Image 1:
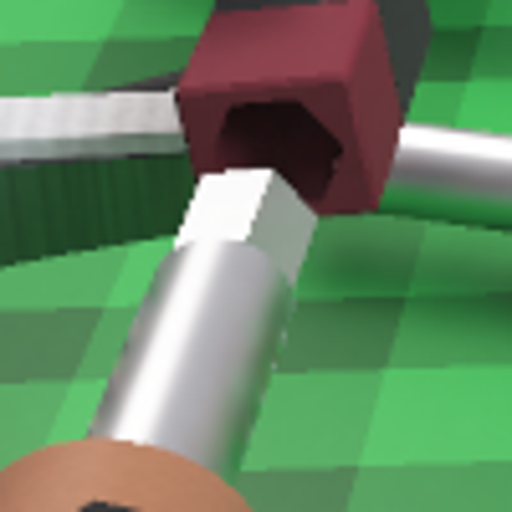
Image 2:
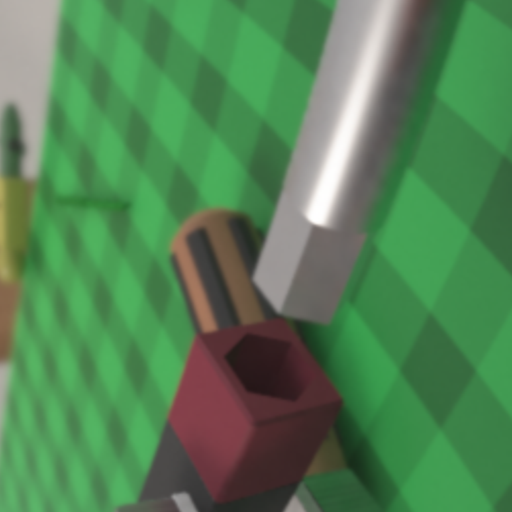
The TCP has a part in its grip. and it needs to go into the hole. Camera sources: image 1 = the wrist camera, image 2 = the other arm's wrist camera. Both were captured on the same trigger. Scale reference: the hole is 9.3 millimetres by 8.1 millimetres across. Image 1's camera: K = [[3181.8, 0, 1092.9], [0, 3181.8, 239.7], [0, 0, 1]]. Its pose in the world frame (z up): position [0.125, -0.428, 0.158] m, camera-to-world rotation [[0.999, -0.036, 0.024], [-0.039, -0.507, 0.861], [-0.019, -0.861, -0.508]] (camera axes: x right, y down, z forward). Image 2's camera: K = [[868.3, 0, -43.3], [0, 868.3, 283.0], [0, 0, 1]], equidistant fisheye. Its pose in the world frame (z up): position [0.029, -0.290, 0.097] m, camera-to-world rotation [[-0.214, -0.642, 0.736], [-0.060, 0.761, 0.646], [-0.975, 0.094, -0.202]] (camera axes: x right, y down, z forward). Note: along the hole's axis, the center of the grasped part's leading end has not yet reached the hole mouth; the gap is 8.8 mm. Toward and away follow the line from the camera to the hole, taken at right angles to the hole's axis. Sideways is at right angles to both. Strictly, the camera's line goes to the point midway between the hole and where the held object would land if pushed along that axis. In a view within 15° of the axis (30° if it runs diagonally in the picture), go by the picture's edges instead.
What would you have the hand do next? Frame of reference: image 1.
It's lined up and straight, so guide it straight in.
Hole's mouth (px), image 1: (276, 153)
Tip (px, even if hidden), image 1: (252, 218)
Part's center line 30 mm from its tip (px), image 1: (153, 478)
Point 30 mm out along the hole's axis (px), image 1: (185, 394)
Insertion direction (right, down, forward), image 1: [-0.04, -0.51, 0.86]
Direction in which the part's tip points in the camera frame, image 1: [-0.04, -0.51, 0.86]
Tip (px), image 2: (299, 294)
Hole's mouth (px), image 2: (270, 366)
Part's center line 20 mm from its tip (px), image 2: (373, 90)
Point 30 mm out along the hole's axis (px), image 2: (377, 77)
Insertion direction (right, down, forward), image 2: [-0.06, 0.76, 0.65]
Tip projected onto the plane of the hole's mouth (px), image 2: (270, 366)
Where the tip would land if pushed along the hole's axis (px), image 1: (276, 153)
